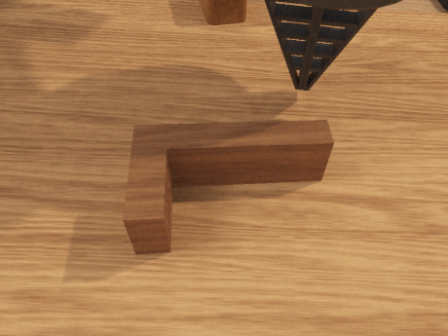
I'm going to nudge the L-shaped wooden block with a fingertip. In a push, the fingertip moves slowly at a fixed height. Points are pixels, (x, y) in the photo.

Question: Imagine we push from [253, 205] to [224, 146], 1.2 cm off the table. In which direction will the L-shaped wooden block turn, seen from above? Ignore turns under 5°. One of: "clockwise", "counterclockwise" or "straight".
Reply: counterclockwise

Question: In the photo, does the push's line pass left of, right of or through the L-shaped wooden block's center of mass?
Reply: Right of it

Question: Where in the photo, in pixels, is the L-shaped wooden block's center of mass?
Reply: [212, 166]

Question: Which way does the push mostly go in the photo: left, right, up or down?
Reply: up
